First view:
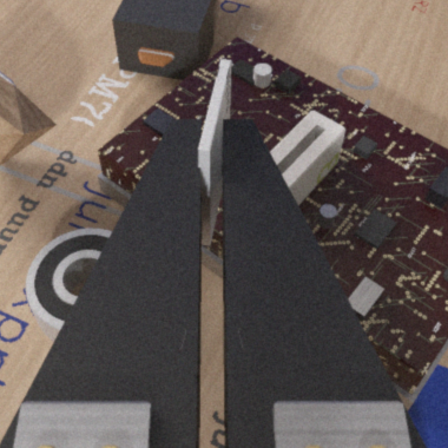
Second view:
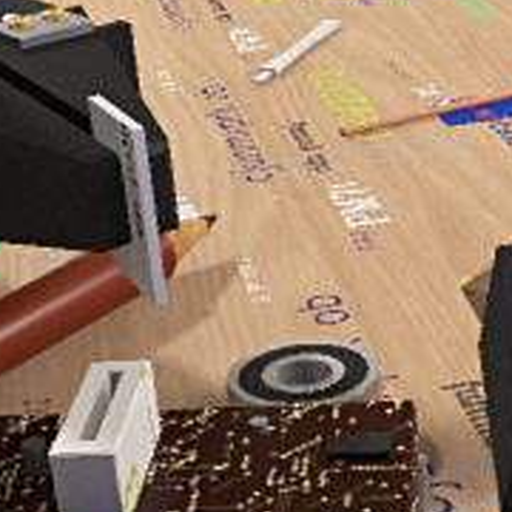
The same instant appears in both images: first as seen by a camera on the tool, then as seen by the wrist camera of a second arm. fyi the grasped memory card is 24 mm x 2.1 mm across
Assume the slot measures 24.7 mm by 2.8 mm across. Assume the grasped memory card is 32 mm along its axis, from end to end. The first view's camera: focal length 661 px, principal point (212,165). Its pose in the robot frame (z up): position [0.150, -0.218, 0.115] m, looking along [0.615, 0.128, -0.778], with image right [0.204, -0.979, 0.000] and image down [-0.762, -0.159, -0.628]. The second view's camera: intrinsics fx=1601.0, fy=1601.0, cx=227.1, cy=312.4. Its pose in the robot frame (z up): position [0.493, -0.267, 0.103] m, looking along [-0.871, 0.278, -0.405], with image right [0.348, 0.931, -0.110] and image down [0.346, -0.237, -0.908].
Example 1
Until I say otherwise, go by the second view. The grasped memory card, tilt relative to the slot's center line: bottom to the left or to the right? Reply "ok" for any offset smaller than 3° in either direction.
ok

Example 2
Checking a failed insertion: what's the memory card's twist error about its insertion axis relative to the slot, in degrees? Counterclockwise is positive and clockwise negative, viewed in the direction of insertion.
29.4°

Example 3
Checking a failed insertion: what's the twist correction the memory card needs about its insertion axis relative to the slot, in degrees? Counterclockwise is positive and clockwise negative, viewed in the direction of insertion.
-29.4°

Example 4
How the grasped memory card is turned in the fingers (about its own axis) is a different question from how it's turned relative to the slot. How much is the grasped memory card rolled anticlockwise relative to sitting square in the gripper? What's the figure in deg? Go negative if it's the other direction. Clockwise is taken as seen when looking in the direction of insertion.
-10.2

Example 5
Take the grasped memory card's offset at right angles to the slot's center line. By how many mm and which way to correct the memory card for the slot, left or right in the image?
9.5 mm left

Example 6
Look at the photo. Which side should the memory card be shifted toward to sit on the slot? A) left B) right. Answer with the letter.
A

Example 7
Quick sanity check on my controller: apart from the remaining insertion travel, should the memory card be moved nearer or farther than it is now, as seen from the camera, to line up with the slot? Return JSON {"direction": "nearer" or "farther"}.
{"direction": "nearer"}

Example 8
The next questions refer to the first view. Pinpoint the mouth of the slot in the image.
(294,154)

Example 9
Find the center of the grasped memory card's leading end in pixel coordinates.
(215,201)

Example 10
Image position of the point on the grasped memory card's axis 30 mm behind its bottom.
(215,108)

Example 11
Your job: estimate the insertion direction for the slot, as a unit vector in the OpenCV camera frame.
[0.00, 0.63, 0.78]

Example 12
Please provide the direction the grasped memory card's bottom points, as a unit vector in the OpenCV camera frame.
[0.00, 0.63, 0.78]

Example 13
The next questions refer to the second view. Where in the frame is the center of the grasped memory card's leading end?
(139,283)

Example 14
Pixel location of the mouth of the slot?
(102,404)

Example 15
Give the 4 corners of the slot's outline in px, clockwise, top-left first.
(108,370), (124,370), (95,440), (77,441)

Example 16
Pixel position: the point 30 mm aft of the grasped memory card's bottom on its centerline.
(116,122)

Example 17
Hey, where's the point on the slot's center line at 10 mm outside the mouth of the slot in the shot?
(93,349)

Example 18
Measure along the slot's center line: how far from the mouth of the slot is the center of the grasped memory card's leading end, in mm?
8.9 mm

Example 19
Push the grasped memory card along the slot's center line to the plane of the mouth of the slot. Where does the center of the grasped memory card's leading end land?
(146,328)

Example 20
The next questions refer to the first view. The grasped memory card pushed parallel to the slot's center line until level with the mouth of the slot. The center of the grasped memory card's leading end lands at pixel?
(215,223)
